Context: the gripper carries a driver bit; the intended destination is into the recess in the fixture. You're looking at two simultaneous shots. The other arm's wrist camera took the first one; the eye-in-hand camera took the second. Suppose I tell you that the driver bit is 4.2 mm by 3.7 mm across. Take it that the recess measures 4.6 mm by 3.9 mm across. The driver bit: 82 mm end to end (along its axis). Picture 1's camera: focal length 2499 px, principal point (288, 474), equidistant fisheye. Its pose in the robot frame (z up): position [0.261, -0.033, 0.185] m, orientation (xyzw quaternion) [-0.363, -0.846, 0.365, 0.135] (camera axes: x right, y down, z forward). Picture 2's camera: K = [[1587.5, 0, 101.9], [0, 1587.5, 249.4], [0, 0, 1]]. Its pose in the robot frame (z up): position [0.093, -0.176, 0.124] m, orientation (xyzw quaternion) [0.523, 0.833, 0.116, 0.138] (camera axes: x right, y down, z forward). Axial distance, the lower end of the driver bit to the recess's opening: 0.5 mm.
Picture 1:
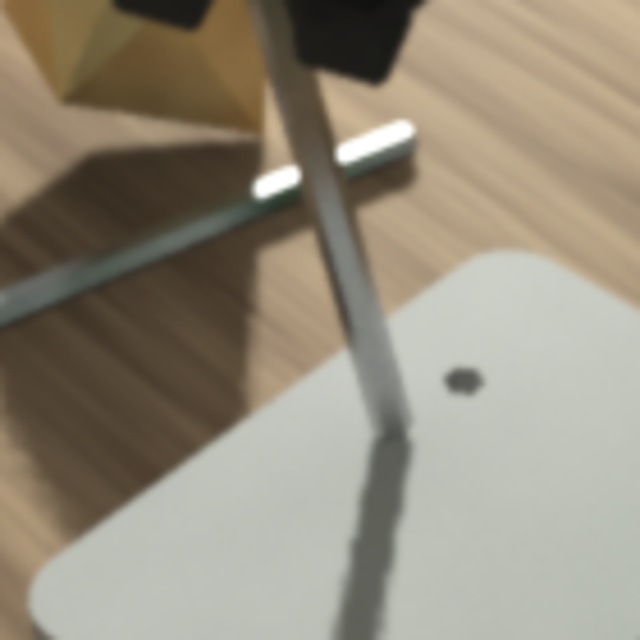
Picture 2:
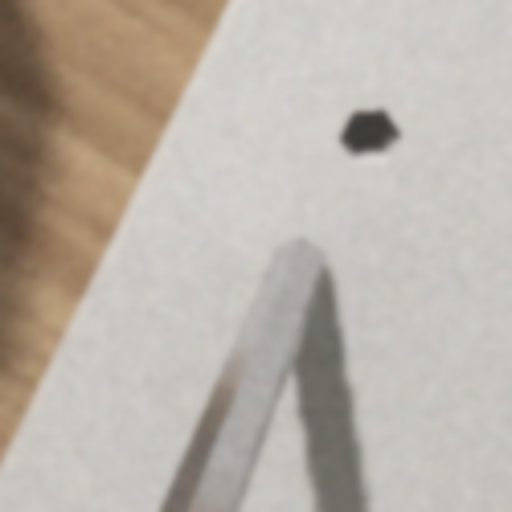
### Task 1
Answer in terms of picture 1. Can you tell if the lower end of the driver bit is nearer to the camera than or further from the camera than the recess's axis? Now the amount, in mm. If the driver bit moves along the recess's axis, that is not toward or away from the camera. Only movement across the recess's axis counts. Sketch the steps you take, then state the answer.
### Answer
Picture 1: tip at (393, 428), recess at (463, 381)
Picture 2: tip at (300, 260), recess at (370, 136)
Let g be the gap along the axis, d the offset away from picture 1's camera, and s the offset to the right in picture 1
s ≈ -7.1 mm
In picture 1 it looks -4.8 mm out along the axis: 0.74 g + 0.67 d + 0.01 s = -4.8
In picture 2 it looks 7.9 mm out along the axis: 0.28 g - 0.96 d - 0.08 s = 7.9
Solving: g = 0.4 mm, d = -7.5 mm
Answer: Nearer, 7.5 mm
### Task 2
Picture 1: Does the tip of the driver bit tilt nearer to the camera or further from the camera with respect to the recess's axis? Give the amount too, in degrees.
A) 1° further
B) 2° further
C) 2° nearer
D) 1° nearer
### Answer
B
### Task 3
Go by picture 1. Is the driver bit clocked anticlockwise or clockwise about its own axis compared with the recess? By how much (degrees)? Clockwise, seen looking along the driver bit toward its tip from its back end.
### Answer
Anticlockwise, 24°
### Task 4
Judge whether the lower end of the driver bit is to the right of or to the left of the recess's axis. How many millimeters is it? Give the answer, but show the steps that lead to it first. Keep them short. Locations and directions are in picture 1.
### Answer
Tip at (393, 428), recess at (463, 381)
Gap along the axis ≈ 0.5 mm
Pushed straight in, it lands at (393, 432)
Its miss has a component of 70.3 px to the left
Scale that way ≈ 9.91 px/mm
Offset = 70.3 / 9.91 = 7.1 mm
Answer: Left, 7.1 mm
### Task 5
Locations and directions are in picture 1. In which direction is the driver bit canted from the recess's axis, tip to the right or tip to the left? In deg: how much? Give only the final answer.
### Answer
Right, 11°
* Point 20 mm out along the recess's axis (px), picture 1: (465, 226)
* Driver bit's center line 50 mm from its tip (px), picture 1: (278, 26)
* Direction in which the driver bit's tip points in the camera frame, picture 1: [0.23, 0.68, 0.70]
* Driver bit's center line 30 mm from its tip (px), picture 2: (212, 481)
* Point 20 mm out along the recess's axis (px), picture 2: (386, 228)
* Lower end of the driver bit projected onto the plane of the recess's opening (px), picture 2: (300, 258)
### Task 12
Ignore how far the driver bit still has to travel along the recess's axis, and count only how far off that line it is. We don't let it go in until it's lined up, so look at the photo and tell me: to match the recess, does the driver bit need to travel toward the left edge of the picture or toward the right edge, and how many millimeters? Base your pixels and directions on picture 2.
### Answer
Toward the right edge, 5.7 mm
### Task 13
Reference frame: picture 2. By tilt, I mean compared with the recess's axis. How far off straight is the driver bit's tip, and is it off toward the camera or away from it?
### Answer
4°, toward the camera
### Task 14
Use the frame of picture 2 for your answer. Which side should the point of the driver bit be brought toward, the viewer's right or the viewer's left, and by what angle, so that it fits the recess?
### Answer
The viewer's left, 10°
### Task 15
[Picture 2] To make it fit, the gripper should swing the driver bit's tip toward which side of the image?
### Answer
Left
